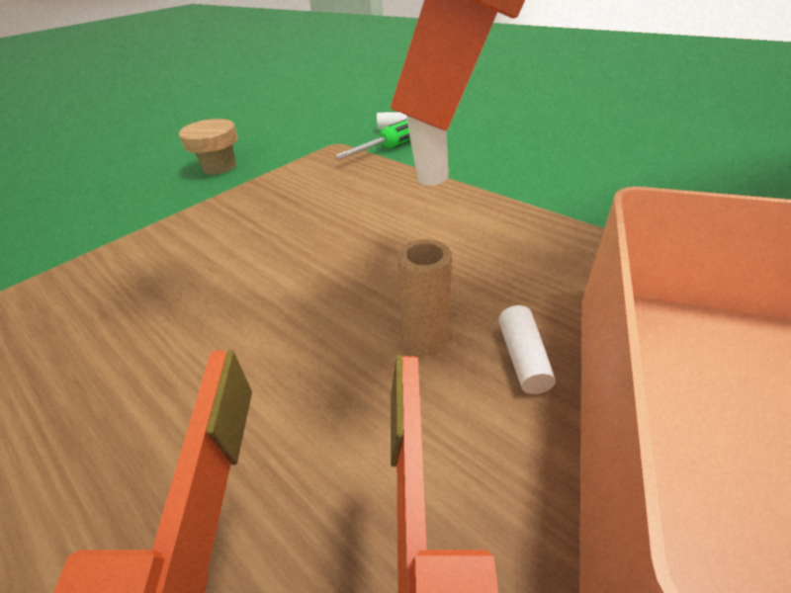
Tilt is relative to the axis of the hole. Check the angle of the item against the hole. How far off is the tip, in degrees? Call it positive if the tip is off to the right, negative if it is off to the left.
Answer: +6°
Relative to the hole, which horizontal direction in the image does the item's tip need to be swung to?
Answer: Left
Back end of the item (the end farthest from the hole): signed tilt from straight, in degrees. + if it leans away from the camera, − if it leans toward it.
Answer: -6°
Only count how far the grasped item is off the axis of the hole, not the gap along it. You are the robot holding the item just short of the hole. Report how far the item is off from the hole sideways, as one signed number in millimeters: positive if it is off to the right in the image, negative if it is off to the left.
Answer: +3.8 mm
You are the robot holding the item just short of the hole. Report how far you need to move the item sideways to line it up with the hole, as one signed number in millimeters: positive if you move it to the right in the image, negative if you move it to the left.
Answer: -3.8 mm
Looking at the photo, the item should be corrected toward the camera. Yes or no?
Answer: Yes
